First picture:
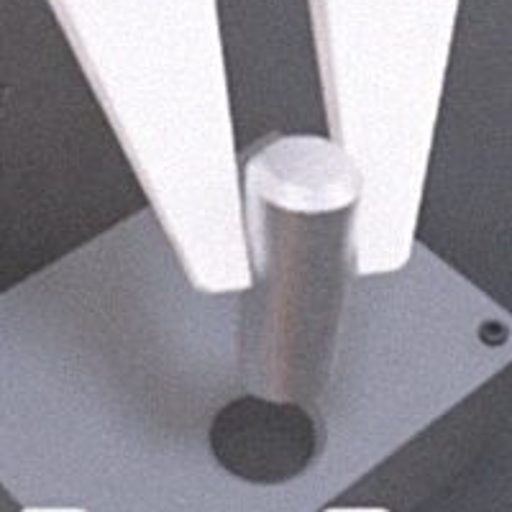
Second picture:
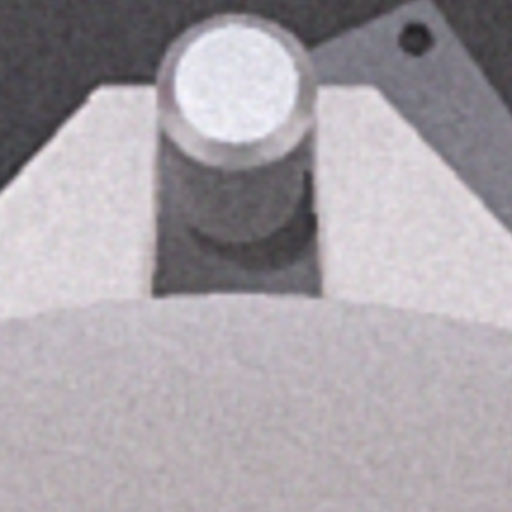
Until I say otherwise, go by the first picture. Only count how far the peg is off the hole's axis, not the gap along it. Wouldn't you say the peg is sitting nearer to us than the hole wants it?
No
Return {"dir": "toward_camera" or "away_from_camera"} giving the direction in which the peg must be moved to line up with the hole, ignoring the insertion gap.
{"dir": "toward_camera"}
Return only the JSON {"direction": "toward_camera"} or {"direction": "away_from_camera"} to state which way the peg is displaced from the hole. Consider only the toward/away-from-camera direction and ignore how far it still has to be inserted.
{"direction": "away_from_camera"}
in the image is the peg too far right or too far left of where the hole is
too far right
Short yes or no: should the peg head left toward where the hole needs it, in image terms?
Yes
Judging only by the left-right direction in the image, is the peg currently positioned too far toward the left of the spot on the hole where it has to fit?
No
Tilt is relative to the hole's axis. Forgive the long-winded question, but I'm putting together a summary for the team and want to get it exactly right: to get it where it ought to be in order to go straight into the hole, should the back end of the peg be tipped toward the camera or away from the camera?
Toward
